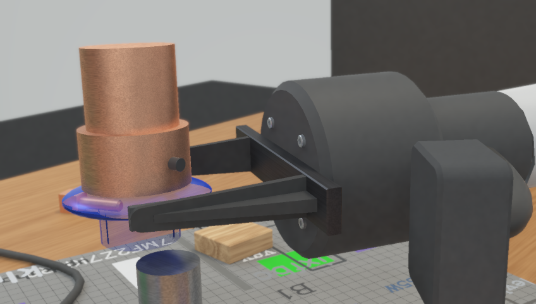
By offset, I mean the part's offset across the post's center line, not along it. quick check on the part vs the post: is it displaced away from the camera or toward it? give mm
away from the camera, 13.9 mm
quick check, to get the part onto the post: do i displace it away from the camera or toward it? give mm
toward the camera, 13.9 mm
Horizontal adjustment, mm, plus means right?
9.6 mm
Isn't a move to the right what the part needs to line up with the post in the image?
Yes
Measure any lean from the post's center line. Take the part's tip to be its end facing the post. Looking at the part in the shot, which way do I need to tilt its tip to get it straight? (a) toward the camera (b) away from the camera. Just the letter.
b
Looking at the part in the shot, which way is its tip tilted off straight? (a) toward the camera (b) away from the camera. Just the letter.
a
